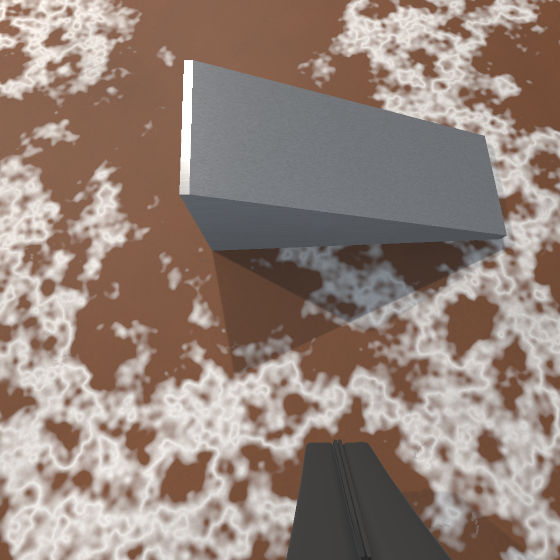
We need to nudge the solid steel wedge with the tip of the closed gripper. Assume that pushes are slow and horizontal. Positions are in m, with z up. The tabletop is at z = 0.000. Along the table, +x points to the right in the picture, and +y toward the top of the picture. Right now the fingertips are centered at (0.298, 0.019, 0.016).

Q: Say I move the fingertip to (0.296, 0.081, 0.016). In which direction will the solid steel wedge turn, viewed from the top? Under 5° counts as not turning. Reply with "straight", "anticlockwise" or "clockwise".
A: straight

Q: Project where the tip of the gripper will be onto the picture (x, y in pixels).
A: (318, 199)
